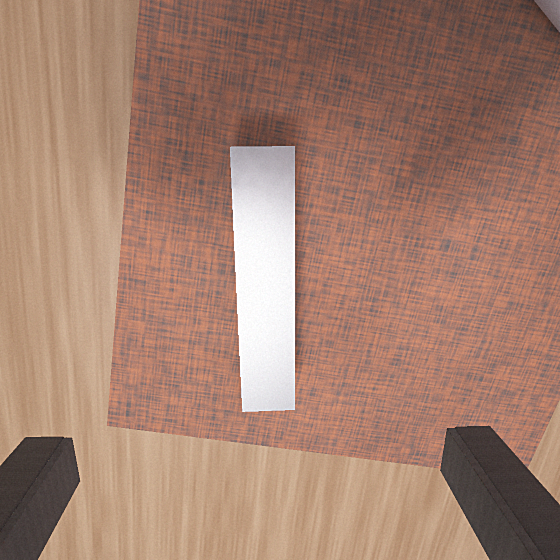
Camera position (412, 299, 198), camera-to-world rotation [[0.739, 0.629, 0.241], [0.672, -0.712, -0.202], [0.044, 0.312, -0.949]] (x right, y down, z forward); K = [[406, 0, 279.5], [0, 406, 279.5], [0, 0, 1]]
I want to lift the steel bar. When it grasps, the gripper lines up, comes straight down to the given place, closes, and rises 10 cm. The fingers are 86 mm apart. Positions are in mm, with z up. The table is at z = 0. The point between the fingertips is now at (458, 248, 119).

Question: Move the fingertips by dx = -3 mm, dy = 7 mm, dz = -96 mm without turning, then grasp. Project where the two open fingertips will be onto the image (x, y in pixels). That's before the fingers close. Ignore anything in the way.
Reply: (171, 289) and (360, 287)

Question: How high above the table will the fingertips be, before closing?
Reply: 23 mm

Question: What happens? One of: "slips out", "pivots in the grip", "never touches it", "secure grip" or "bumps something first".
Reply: secure grip

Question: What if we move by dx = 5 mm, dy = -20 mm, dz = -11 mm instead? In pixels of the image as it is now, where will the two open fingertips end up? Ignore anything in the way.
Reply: (70, 484) and (384, 475)

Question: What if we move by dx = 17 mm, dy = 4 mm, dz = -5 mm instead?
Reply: (153, 471) and (488, 461)
